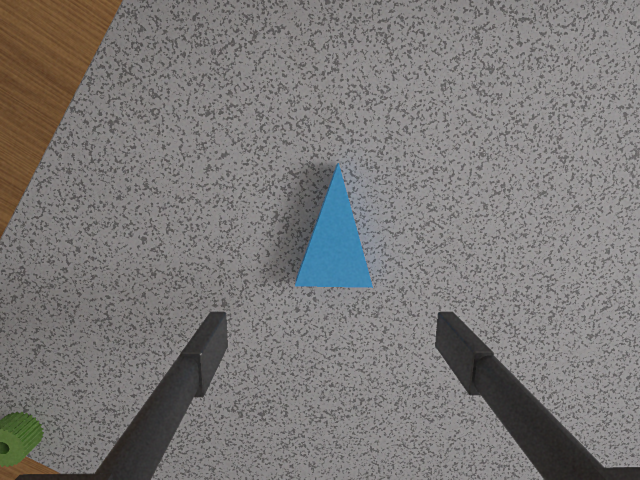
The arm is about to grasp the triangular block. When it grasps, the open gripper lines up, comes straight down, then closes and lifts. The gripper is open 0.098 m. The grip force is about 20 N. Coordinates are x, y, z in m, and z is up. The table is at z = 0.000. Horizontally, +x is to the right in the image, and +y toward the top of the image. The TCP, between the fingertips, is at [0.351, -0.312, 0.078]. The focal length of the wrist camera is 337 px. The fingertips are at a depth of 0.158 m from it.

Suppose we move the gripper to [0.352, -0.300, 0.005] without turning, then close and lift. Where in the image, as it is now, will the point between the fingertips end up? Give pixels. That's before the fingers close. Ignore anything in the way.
[328, 263]

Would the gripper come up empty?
No.

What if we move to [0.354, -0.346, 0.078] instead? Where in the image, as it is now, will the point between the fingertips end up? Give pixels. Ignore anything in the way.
[338, 393]

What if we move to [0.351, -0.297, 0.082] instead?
[333, 303]

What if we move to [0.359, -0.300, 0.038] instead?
[342, 278]

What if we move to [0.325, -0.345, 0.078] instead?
[278, 392]

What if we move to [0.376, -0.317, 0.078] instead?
[385, 337]

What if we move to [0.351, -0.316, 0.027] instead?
[327, 298]

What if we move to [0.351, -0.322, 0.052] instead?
[329, 324]

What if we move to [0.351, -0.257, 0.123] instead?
[342, 229]
